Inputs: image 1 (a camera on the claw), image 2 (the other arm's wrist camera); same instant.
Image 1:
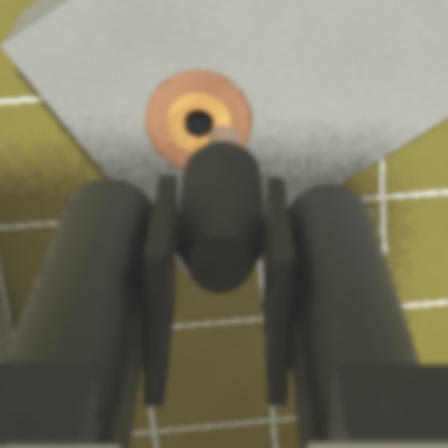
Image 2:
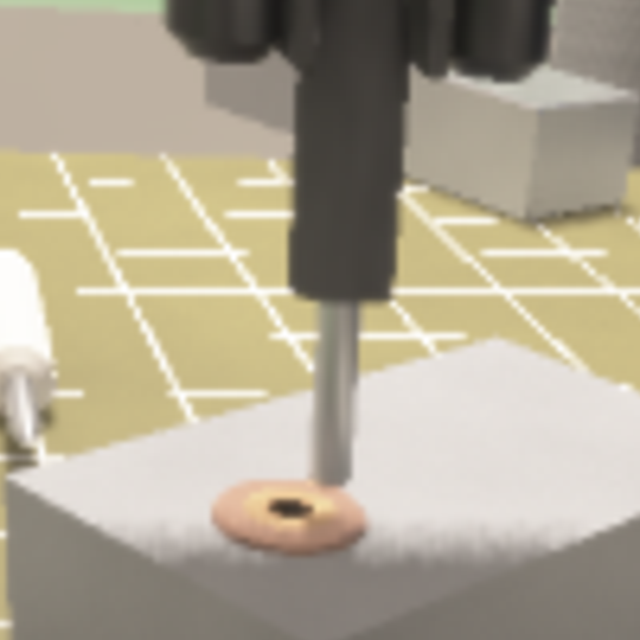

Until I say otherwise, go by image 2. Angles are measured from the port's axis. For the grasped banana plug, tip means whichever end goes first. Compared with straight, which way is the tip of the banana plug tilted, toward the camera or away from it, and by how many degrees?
Toward the camera, 5.1°

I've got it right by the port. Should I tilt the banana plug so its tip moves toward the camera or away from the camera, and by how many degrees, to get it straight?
Tip away from the camera, 5.1°

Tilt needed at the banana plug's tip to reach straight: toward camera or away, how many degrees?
Away, 5.1°

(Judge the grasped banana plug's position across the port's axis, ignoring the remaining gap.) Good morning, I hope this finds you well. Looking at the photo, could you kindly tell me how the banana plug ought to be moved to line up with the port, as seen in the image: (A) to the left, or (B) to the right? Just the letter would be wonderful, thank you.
A
